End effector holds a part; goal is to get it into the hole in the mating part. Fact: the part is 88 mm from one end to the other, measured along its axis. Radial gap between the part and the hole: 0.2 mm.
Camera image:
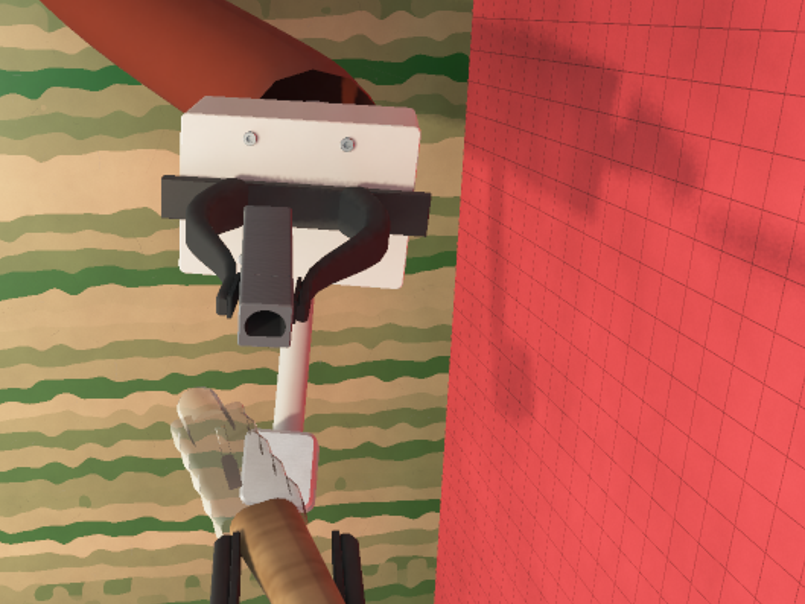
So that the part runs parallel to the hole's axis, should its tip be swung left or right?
right

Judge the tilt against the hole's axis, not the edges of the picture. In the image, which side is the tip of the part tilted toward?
Left

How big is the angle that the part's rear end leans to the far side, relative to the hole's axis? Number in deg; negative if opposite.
-21

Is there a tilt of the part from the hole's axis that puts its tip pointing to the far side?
yes

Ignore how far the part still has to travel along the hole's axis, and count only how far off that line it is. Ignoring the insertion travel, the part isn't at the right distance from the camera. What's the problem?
It's too far from the camera.

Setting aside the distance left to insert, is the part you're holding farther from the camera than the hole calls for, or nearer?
Farther

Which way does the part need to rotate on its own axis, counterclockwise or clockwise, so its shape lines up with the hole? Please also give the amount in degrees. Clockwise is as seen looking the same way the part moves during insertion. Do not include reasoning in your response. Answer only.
clockwise, 12 deg

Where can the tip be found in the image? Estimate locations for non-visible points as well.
[198, 405]

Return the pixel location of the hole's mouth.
[265, 326]

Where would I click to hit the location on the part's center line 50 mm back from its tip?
[257, 511]

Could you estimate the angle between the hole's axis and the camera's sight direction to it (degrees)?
38 deg

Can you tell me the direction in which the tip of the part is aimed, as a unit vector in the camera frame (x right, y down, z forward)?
[-0.25, -0.38, 0.89]

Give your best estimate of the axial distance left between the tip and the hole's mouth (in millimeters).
28.5 mm

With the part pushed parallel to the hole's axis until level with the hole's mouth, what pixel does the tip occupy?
[205, 327]
